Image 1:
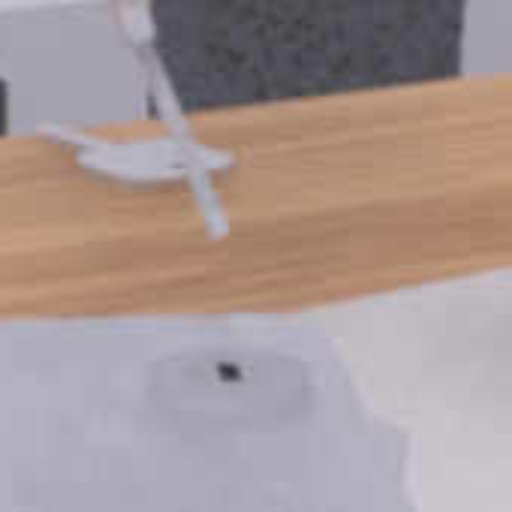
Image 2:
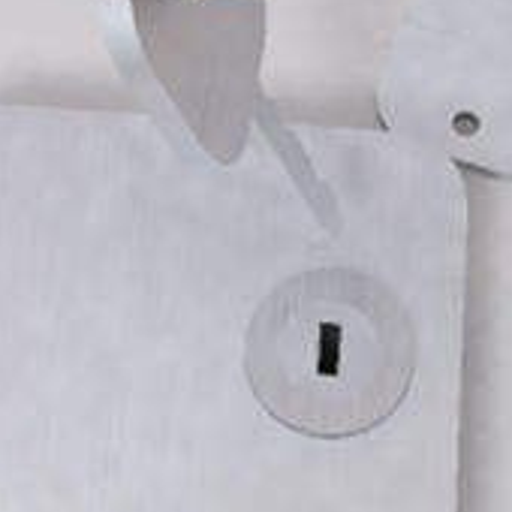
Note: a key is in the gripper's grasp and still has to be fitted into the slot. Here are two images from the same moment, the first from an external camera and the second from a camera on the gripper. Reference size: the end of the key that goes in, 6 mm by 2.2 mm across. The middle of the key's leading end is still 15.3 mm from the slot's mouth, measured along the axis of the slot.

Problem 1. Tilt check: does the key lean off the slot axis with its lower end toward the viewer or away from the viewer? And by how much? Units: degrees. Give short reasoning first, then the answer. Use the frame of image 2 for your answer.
Lower end at [332, 231]
30 mm back along its center line: [228, 67]
If it were straight, that would be at [334, 124]
The difference has a component of 68.7 px away from the viewer
At about 9.12 px/mm, that's 68.7 / 9.12 = 7.5 mm
Its tail end leans asin(7.5 / 30) = 14° that way, so its lower end points toward the viewer
Final answer: toward, 14°
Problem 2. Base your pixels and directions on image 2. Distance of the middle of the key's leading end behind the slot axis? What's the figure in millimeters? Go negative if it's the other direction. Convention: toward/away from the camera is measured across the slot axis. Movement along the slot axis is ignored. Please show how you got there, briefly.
Image 2: lower end at [332, 231], slot at [329, 349]
Image 1: lower end at [221, 234], slot at [229, 371]
Let g be the gap along the axis, d the offset away from image 2's camera, and s the offset to the right in image 2
s ≈ 0.2 mm
In image 2 it looks 13.0 mm out along the axis: 0.29 g + 0.96 d = 13.0
In image 1 it looks 17.4 mm out along the axis: 0.94 g + 0.33 d + 0.06 s = 17.4
Solving: g = 15.4 mm, d = 8.9 mm
Final answer: 8.9
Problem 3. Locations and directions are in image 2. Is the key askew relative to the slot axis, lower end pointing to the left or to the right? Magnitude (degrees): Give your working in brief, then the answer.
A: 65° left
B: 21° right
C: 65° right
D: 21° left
Lower end at [332, 231]
30 mm back along its center line: [228, 67]
If it were straight, that would be at [334, 124]
The difference has a component of 108.6 px to the left
At about 10.03 px/mm, that's 108.6 / 10.03 = 10.8 mm
Its tail end leans asin(10.8 / 30) = 21° that way, so its lower end points to the right
Final answer: B
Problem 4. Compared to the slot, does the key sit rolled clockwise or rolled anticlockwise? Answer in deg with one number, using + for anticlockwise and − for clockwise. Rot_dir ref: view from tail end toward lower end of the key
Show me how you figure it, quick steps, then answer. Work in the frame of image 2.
Across its lower end, its midline runs from [323, 232] to [342, 230]
Matched to the slot, that would run from [323, 232] to [342, 230]
So it's rolled about 0°
Final answer: 0
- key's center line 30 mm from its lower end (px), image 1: [129, 15]
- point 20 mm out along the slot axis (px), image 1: [233, 219]
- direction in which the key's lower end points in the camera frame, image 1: [0.40, 0.91, 0.10]
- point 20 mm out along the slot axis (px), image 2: [329, 295]
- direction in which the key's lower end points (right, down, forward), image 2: [0.41, 0.63, 0.66]
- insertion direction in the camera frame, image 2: [0.07, 0.45, 0.89]
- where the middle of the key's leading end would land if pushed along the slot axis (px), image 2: [332, 276]
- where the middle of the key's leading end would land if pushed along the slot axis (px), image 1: [218, 348]
